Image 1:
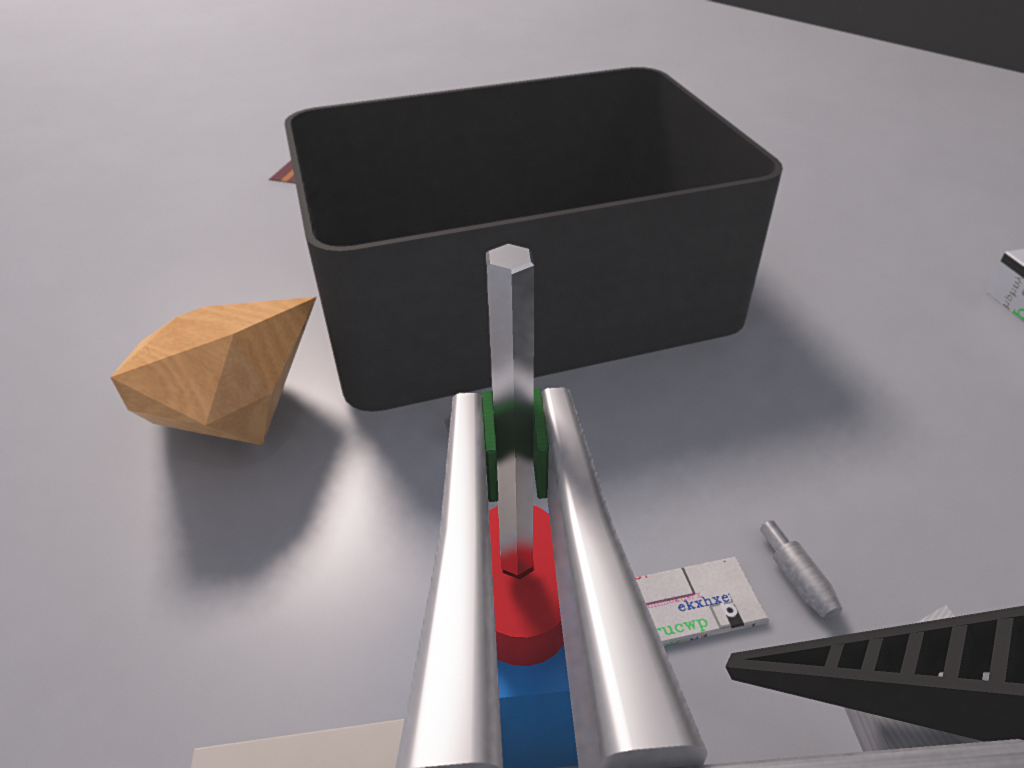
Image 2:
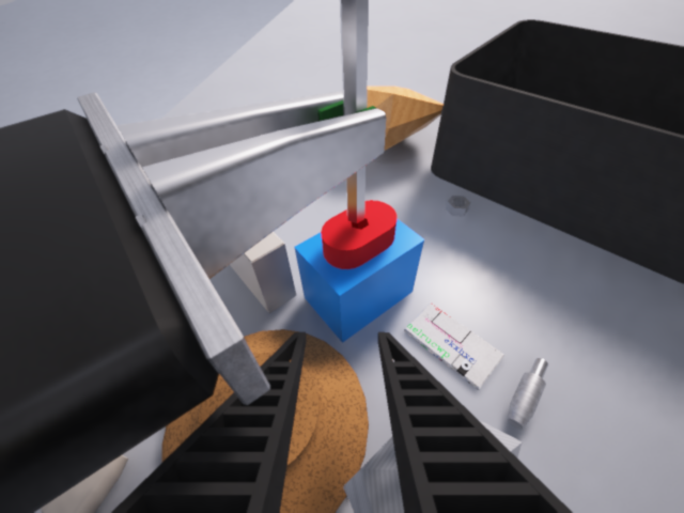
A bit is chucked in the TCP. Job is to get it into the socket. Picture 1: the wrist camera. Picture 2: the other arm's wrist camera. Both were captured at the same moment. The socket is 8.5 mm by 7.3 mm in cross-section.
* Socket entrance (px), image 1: (517, 563)
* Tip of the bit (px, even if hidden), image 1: (516, 560)
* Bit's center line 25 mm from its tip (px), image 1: (514, 489)
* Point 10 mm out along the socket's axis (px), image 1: (517, 537)
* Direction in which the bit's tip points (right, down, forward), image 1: [0.01, 0.73, 0.68]
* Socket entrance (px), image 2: (359, 222)
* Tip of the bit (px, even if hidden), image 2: (355, 217)
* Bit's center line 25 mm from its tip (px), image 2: (355, 167)
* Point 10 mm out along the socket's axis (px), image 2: (360, 205)
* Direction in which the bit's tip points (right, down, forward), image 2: [0.04, 0.64, 0.76]
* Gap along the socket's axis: 3.9 mm
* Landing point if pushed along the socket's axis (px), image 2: (355, 224)
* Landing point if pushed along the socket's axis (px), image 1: (516, 570)

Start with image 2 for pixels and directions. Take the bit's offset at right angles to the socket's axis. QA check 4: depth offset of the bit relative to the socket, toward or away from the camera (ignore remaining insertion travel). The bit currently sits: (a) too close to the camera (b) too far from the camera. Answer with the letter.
a

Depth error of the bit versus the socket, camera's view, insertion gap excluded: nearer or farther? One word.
nearer
